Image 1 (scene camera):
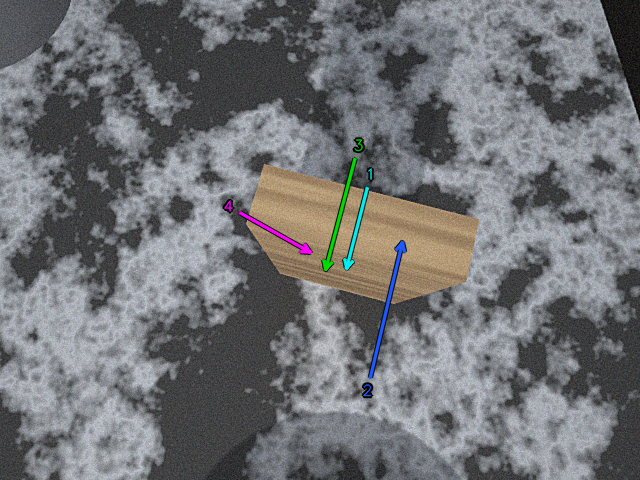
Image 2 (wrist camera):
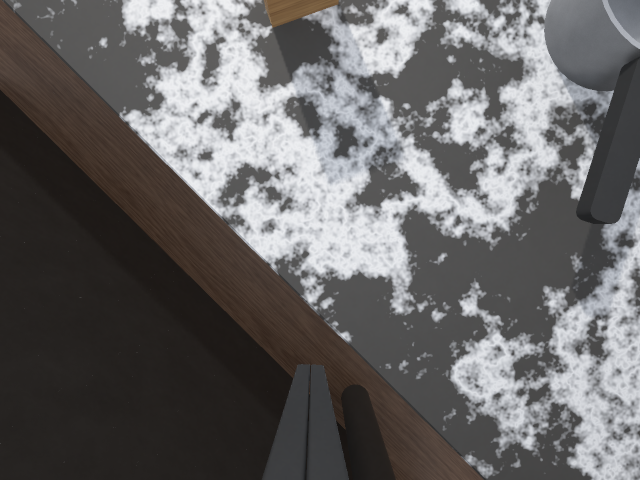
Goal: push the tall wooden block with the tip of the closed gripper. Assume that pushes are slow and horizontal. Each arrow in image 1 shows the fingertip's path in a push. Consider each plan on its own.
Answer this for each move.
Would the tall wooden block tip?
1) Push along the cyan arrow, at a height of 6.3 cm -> Yes.
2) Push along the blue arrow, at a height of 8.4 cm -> Yes.
